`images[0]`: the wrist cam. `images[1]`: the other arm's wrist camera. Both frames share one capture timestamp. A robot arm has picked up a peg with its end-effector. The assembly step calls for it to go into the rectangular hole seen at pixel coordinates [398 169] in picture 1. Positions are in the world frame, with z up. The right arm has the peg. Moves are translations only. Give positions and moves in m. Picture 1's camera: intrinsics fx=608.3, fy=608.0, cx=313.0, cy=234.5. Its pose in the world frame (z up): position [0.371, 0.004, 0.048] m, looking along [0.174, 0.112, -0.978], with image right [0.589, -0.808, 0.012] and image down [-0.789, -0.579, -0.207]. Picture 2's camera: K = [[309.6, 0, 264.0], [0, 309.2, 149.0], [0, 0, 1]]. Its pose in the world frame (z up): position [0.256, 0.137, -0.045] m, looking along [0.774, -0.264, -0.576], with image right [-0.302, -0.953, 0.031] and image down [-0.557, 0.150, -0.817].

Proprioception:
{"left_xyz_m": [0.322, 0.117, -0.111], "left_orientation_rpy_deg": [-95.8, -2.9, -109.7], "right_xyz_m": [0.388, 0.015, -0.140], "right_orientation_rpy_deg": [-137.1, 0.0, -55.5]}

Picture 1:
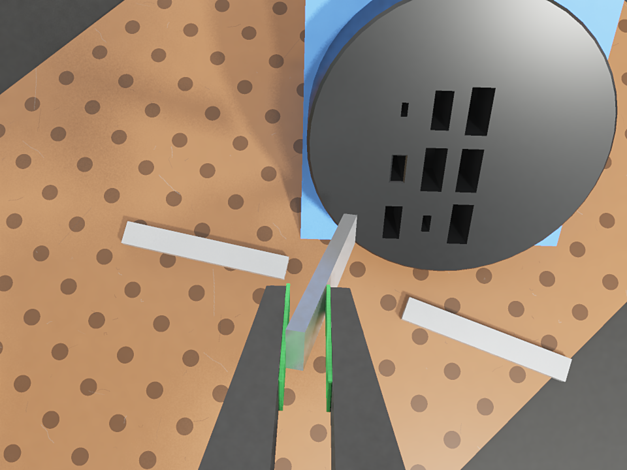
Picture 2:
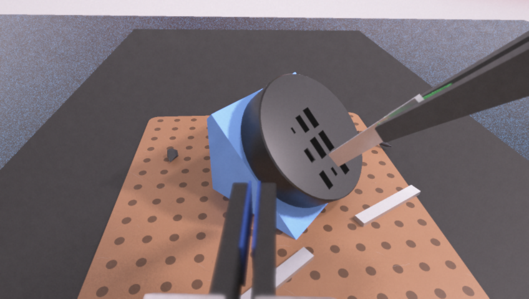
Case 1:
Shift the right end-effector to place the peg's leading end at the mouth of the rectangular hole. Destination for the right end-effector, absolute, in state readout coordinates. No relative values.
[0.429, 0.015, -0.166]
